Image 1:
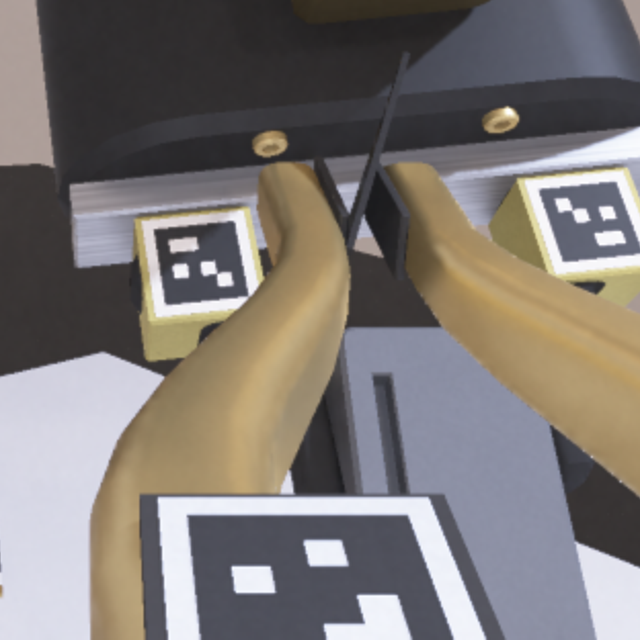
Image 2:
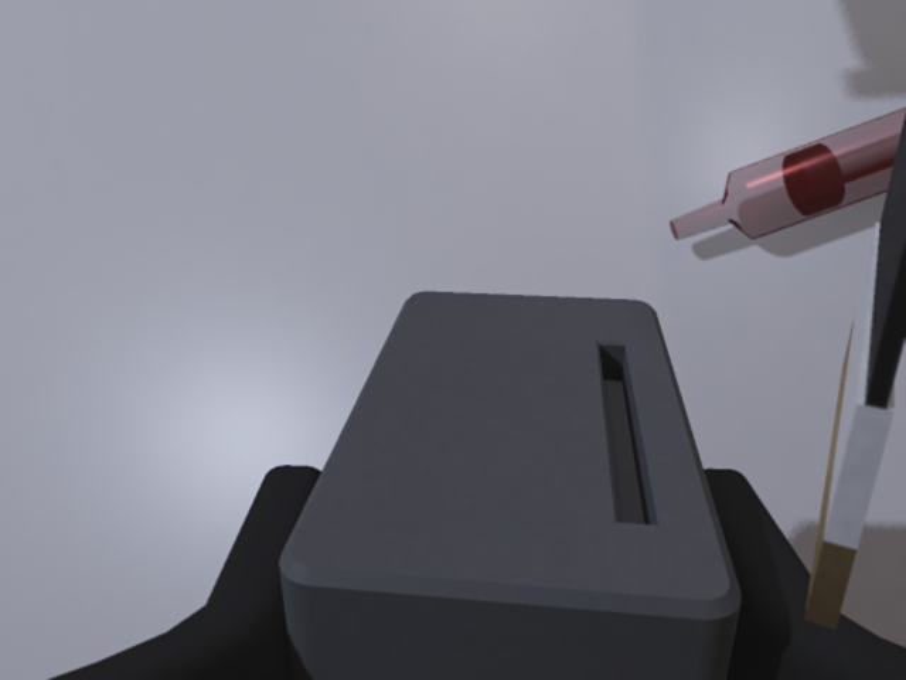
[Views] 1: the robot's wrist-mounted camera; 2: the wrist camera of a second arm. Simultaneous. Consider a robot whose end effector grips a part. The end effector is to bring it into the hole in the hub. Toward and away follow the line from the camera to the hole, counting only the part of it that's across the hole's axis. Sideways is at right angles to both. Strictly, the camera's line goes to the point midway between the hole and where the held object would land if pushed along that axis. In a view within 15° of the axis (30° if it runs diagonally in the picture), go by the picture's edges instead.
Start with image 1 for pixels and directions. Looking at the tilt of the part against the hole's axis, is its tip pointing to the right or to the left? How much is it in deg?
0 degrees
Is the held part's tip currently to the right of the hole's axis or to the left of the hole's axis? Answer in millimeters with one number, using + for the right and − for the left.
-16
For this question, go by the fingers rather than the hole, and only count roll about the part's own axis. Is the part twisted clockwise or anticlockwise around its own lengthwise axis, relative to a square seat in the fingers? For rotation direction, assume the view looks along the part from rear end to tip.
Clockwise
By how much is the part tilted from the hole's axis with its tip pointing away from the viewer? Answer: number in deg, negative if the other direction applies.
0
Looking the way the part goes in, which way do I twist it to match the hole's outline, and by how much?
Counterclockwise, 21°
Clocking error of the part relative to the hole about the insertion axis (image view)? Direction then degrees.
CW 21 deg
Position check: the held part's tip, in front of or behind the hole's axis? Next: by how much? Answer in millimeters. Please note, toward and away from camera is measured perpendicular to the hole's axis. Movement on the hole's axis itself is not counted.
Behind, 9 mm
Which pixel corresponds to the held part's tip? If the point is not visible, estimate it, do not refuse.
[315, 333]
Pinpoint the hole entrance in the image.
[395, 471]
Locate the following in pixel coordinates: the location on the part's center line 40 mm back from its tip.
[372, 168]
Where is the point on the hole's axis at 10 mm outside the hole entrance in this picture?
[412, 444]
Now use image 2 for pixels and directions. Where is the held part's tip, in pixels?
[839, 464]
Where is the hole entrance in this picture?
[623, 413]
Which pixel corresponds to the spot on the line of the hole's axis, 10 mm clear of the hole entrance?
[635, 292]
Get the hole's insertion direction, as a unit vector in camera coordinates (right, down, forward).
[0.00, 0.91, 0.41]
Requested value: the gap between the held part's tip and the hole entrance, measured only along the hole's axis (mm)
7 mm
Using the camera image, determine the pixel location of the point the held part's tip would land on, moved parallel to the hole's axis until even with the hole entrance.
[815, 564]
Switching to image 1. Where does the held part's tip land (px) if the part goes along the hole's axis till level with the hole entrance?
[307, 354]
